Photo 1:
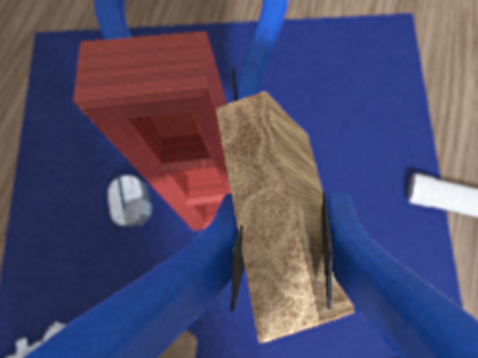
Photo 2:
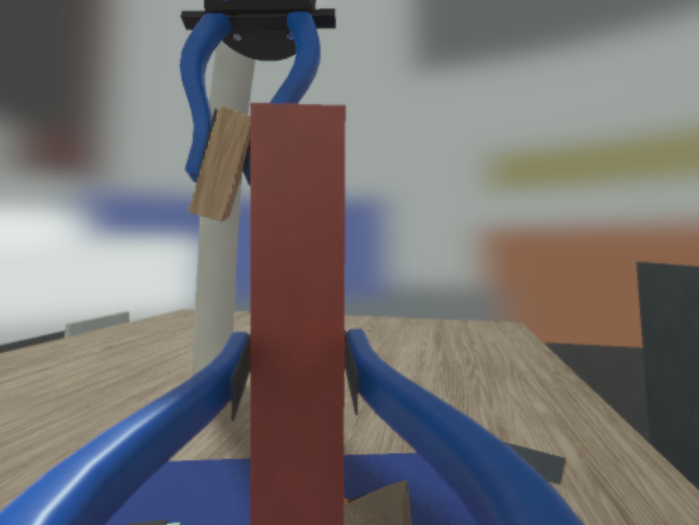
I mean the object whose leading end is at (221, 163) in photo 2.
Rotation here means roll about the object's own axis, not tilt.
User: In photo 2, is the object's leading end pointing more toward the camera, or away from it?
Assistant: toward
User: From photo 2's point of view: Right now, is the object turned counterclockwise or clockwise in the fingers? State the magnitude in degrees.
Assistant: 16° clockwise
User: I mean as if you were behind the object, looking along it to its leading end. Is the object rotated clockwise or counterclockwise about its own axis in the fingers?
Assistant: counterclockwise
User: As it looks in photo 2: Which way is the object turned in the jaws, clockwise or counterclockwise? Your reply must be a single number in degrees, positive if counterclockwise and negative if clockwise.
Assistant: -16
